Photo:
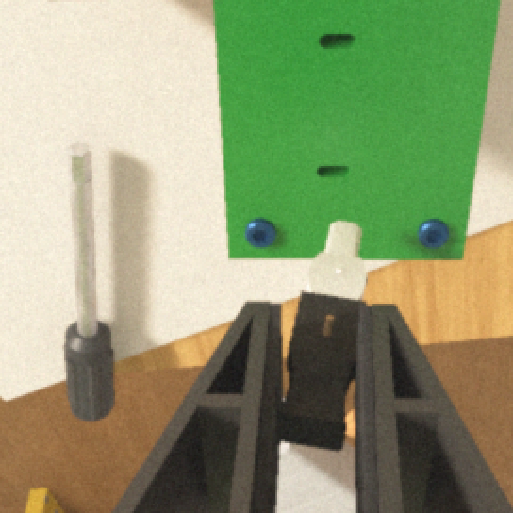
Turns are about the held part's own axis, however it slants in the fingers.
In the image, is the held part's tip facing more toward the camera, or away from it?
away
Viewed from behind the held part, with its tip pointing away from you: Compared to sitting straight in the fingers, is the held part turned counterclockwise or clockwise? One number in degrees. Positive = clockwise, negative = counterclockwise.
6
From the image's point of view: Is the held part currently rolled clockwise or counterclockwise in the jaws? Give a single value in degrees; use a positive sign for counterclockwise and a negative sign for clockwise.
-6
